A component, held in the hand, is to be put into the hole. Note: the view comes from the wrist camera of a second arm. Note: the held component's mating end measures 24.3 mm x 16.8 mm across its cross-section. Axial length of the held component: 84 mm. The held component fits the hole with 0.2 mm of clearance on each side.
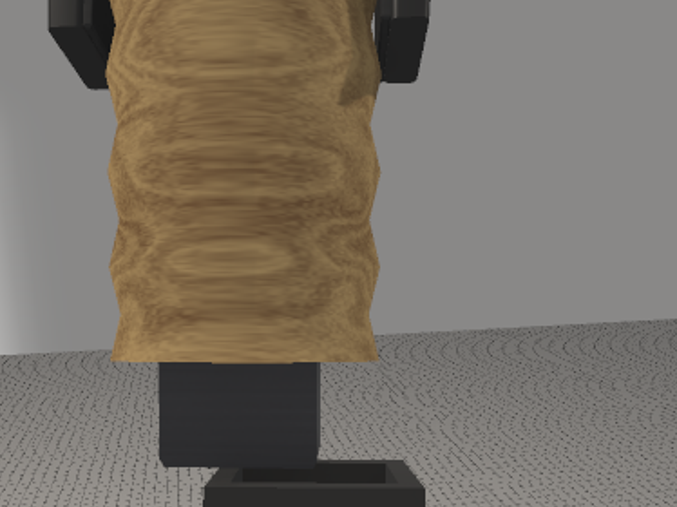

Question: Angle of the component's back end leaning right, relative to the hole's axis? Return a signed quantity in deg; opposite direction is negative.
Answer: 0
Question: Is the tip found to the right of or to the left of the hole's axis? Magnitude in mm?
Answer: 11.2 mm left
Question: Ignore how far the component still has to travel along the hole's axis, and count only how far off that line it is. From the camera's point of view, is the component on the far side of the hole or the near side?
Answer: The far side
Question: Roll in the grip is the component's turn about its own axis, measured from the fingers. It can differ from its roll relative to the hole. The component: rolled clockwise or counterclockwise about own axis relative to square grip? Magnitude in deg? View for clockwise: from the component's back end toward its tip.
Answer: 0 degrees
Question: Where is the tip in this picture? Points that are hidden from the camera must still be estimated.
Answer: (245, 459)
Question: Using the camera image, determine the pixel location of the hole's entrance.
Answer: (314, 472)
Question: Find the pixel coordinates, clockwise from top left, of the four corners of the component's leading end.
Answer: (164, 467), (187, 451), (316, 452), (313, 468)
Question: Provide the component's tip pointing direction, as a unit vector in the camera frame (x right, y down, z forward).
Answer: [0.00, 1.00, 0.06]
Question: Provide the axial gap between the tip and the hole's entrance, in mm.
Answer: 1.4
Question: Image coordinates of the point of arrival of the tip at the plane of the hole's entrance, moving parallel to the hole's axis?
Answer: (245, 467)
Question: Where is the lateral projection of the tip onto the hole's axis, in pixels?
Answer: (314, 463)
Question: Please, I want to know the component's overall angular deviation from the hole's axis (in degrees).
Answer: 0
